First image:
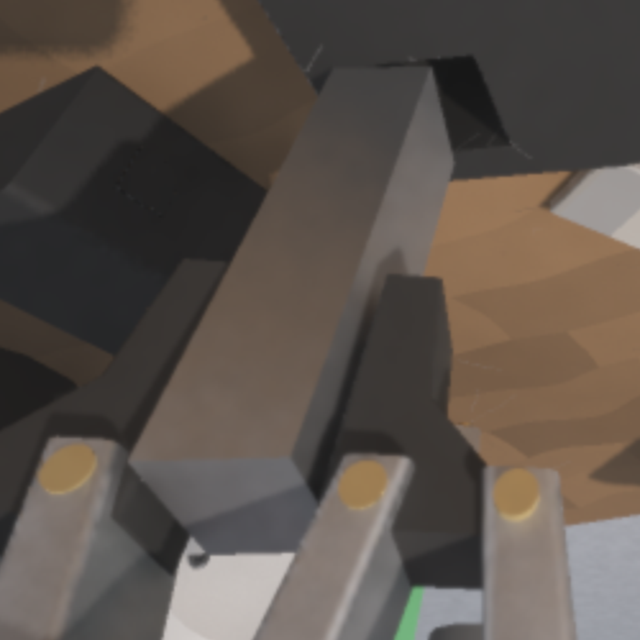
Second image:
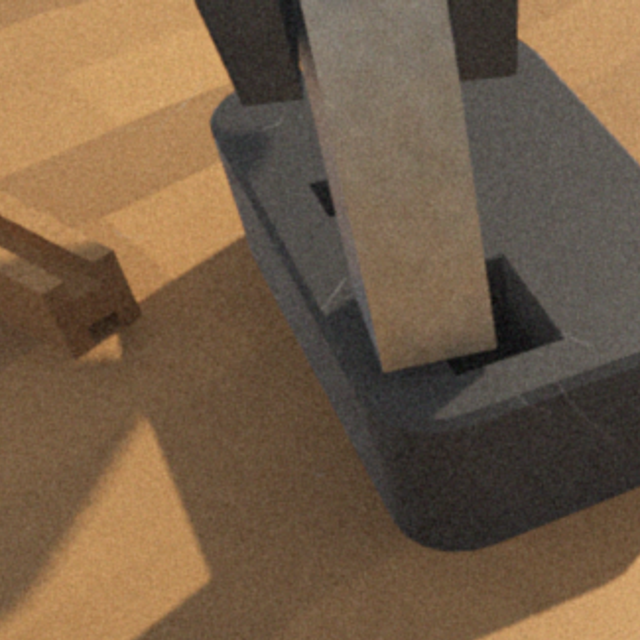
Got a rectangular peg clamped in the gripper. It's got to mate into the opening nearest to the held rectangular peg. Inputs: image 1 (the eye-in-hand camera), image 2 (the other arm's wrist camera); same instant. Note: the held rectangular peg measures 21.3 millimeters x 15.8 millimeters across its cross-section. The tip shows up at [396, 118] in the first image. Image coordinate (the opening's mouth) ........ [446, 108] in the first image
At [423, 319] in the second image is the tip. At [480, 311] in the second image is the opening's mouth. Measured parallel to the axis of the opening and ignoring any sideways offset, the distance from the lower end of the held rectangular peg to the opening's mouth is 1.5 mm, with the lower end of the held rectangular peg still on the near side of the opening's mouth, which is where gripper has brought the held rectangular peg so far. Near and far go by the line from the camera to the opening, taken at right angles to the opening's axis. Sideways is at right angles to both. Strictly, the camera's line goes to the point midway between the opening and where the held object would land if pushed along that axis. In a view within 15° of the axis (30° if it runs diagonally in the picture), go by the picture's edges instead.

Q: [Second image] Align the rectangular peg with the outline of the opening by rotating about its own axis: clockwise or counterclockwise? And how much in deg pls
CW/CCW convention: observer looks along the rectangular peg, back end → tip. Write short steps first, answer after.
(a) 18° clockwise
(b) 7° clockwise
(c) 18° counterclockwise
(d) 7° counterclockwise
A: Across its tip, its midline runs from [368, 331] to [477, 308]
Matched to the opening, that would run from [370, 334] to [475, 305]
So it's rolled about 7° clockwise
So: d
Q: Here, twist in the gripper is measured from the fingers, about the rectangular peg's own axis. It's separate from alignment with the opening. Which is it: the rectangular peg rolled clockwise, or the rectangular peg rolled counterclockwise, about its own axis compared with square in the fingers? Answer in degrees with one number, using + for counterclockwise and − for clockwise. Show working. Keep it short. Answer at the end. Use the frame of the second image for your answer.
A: Across its tip, its midline runs from [368, 331] to [477, 308]
Square in the fingers, that would run from [367, 327] to [478, 312]
So it's rolled about 7° counterclockwise
So: 7
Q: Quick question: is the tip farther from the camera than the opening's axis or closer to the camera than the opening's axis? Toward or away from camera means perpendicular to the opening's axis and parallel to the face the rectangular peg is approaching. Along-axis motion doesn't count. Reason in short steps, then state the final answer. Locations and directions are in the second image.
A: The second image: tip at [423, 319], opening at [480, 311]
The first image: tip at [396, 118], opening at [446, 108]
Let g be the gap along the axis, d the offset away from the second image's camera, and s the offset to the right in the second image
s ≈ -8.2 mm
In the second image it looks -0.2 mm out along the axis: 0.77 g + 0.63 d + 0.02 s = -0.2
In the first image it looks 3.7 mm out along the axis: 0.74 g - 0.65 d - 0.17 s = 3.7
Solving: g = 1.5 mm, d = -1.9 mm
So: Closer
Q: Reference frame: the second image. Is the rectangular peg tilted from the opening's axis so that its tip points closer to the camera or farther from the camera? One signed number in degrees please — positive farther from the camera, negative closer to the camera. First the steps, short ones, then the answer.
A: Tip at [423, 319]
30 mm back along its center line: [386, 119]
If it were straight, that would be at [384, 133]
The difference has a component of 14.8 px farther from the camera
At about 4.36 px/mm, that's 14.8 / 4.36 = 3.4 mm
Its back end leans asin(3.4 / 30) = 7° that way, so its tip points closer to the camera
So: -7
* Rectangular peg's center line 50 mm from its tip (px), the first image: [294, 382]
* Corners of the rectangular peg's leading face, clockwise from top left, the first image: [333, 68], [431, 66], [454, 163], [365, 165]
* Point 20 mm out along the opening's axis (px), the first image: [419, 202]
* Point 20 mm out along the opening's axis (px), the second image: [461, 195]
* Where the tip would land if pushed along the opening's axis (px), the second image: [425, 327]
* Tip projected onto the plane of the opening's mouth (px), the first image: [398, 111]
